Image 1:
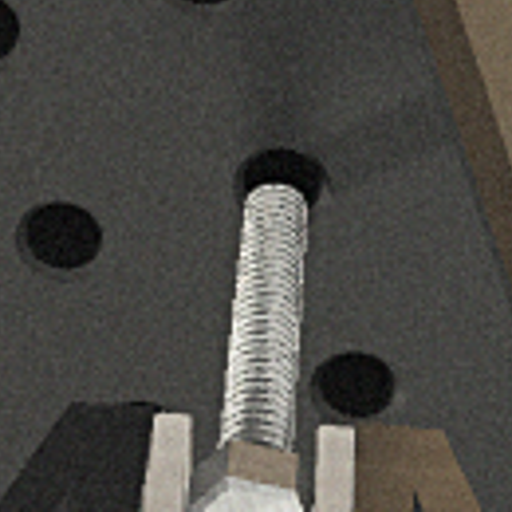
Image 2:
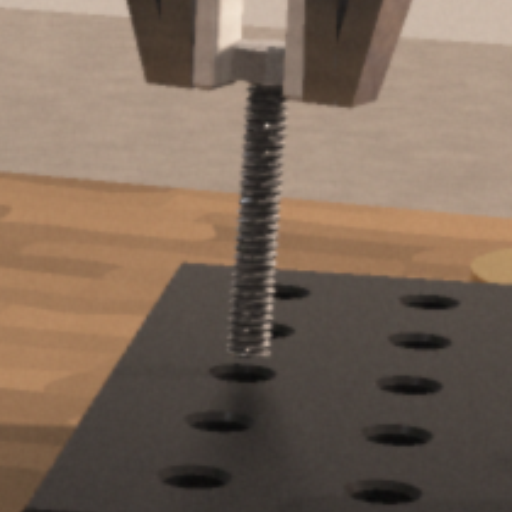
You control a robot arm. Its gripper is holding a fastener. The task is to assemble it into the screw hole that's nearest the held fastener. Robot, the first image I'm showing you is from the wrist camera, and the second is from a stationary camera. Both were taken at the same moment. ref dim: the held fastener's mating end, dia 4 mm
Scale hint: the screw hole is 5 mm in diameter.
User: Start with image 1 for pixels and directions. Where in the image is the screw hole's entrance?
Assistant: (282, 188)

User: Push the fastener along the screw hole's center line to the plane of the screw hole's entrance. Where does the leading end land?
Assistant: (277, 192)

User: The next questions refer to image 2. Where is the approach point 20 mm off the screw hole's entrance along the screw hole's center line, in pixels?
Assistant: (253, 151)

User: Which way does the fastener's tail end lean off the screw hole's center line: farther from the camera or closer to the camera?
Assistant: farther

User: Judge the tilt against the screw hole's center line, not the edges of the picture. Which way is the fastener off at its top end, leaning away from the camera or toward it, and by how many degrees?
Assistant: Away from the camera, 3°

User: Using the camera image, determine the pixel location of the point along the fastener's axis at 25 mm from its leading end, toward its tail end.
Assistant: (269, 72)

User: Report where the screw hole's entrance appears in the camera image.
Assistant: (242, 373)

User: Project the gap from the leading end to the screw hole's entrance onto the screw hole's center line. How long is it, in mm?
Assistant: 1.7 mm

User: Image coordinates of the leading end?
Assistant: (247, 354)

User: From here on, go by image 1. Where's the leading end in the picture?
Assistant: (276, 207)

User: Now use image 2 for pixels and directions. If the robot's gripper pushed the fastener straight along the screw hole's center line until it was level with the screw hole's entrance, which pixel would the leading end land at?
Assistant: (246, 372)

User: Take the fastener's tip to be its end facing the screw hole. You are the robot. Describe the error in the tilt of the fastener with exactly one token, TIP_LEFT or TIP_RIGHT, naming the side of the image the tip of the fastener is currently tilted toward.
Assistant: TIP_LEFT

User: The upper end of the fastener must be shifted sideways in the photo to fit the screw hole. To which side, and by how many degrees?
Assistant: Left, 2°

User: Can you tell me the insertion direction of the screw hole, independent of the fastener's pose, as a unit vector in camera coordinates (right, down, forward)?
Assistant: [-0.03, 0.94, 0.34]

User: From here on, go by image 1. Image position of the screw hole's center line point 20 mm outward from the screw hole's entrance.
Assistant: (265, 391)

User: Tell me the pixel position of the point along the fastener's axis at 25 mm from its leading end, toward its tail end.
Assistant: (251, 499)
